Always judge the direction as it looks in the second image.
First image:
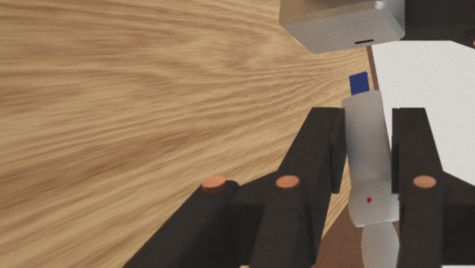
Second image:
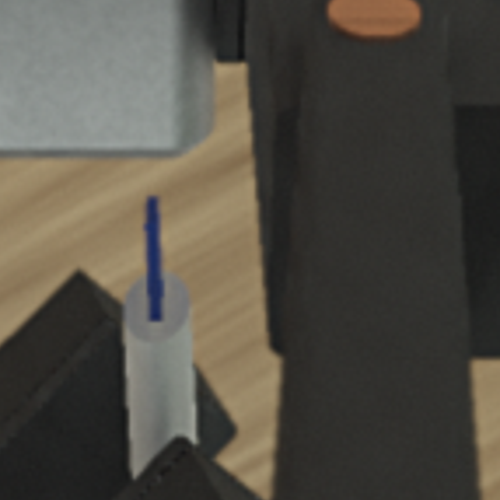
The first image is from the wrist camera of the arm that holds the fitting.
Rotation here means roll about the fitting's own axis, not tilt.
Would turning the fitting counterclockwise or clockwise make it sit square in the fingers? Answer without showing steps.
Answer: Counterclockwise
